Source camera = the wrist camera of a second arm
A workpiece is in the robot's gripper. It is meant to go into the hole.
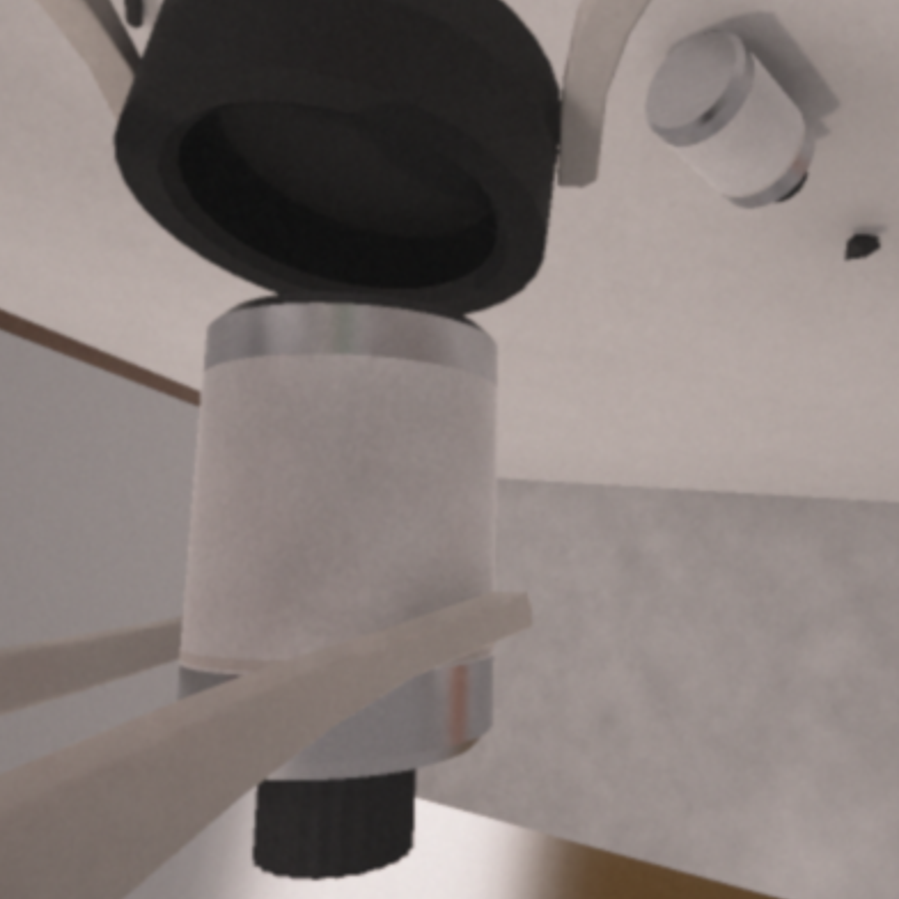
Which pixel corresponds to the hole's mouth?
(340, 222)
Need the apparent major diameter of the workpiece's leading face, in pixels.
257
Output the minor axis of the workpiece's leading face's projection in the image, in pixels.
67
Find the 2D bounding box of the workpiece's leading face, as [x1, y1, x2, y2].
[225, 291, 482, 360]
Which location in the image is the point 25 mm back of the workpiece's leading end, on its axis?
(350, 520)
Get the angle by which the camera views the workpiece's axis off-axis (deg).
74.7
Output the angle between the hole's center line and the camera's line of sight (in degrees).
59.2
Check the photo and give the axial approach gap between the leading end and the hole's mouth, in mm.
19.7
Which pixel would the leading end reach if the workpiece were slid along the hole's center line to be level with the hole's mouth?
(385, 207)
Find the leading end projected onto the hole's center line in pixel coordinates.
(312, 341)
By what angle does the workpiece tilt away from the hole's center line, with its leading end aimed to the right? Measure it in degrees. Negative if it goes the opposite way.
-9.2
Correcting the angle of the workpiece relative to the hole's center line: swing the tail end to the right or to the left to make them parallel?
left
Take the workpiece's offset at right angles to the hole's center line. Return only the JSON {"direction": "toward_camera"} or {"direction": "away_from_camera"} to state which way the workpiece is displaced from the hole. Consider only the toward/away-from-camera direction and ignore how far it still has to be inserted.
{"direction": "toward_camera"}
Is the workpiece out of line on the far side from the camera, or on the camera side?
On the camera side, 7.2 mm.
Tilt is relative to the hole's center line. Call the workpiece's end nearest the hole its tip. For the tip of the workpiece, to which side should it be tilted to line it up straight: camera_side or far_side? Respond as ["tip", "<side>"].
["tip", "far_side"]
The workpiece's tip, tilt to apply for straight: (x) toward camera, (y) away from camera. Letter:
y
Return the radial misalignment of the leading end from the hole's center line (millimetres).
9.1
